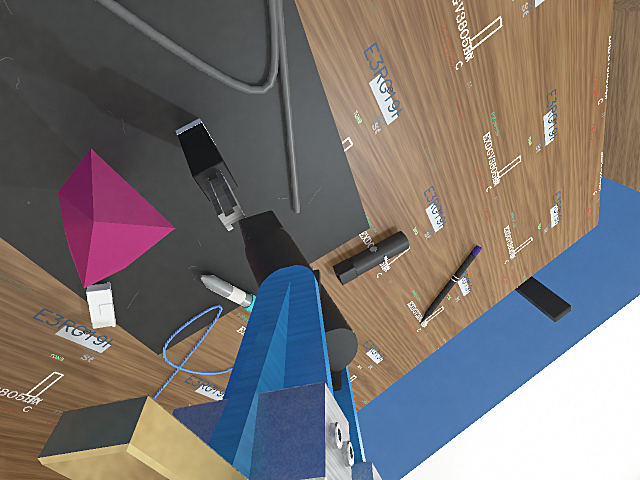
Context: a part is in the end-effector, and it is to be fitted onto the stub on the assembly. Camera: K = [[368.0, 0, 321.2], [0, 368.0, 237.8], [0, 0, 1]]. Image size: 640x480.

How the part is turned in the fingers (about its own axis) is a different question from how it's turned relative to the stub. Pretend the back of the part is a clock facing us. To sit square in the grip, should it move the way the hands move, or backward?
It should move backward, 12°.
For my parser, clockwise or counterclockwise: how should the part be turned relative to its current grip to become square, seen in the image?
counterclockwise
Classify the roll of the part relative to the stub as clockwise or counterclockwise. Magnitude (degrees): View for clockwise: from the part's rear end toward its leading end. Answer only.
Clockwise, 15°
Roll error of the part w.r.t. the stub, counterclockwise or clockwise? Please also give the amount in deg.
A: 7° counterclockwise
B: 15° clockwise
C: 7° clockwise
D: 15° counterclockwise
B
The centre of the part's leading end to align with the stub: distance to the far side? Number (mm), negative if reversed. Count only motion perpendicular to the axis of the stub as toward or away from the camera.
-8
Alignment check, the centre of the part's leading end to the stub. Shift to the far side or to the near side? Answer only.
Near side
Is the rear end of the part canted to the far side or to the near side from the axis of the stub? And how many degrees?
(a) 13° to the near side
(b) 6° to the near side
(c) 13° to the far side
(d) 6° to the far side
b
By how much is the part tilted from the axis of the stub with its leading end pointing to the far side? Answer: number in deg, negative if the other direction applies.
6
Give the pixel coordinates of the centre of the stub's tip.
[232, 218]
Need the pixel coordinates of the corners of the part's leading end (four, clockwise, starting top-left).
[237, 219], [272, 209], [279, 238], [246, 249]
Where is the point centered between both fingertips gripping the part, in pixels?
[303, 297]
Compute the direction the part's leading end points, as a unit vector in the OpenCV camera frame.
[-0.38, -0.47, 0.80]
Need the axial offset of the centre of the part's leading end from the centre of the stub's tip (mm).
6 mm
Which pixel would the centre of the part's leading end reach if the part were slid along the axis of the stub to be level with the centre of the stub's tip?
[255, 223]
